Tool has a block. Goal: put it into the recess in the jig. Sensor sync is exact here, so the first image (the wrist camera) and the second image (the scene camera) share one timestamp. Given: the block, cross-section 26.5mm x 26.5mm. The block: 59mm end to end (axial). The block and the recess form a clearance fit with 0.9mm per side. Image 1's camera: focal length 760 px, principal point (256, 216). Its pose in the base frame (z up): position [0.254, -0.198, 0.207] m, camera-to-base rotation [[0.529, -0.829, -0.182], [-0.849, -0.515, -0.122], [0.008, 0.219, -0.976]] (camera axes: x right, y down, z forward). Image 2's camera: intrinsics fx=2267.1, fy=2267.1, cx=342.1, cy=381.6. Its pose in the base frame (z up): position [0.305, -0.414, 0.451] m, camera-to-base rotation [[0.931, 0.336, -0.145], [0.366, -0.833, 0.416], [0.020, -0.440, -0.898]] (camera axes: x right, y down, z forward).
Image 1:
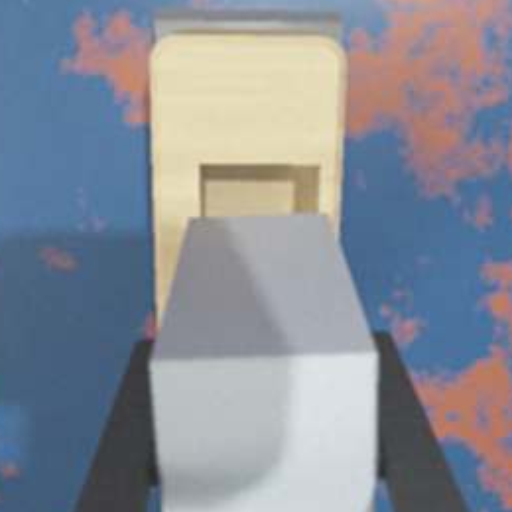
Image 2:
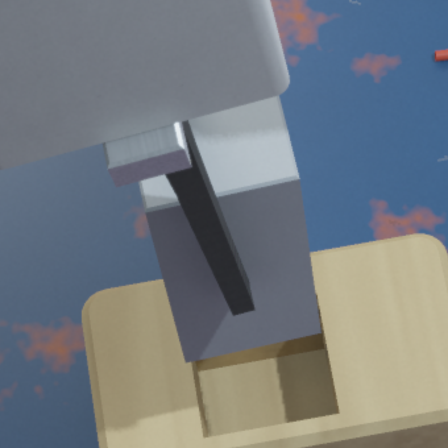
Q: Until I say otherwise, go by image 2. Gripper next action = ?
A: Twist the block 3 degrees clockwise, as seen from its rear end. Move the block 1.1 mm right. Then guide it straight in.
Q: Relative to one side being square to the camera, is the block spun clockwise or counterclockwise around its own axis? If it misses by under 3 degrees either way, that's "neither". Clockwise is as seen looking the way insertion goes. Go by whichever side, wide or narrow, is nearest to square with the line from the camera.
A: neither
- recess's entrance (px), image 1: (259, 221)
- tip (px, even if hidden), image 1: (260, 278)
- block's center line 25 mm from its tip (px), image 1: (262, 335)
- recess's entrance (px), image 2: (260, 364)
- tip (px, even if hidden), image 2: (240, 289)
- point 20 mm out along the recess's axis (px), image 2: (252, 321)
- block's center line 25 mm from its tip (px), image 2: (227, 226)
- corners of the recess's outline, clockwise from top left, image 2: (184, 317), (316, 293), (339, 413), (203, 438)
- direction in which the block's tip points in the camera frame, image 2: [0.05, 0.43, 0.90]
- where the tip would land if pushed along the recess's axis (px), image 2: (255, 365)
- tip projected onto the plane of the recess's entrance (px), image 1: (259, 226)
